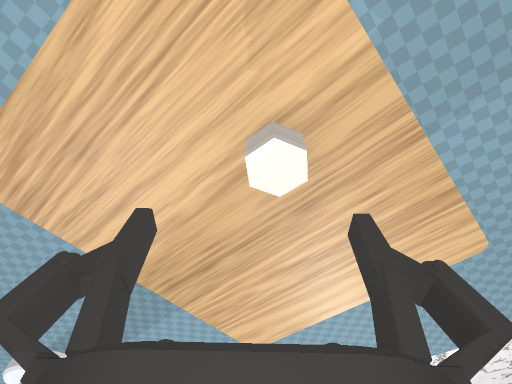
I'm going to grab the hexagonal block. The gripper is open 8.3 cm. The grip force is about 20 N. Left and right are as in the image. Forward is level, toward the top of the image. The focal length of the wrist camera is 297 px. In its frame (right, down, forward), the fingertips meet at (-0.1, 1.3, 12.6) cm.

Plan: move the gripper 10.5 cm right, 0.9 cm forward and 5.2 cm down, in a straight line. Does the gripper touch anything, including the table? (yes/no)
no
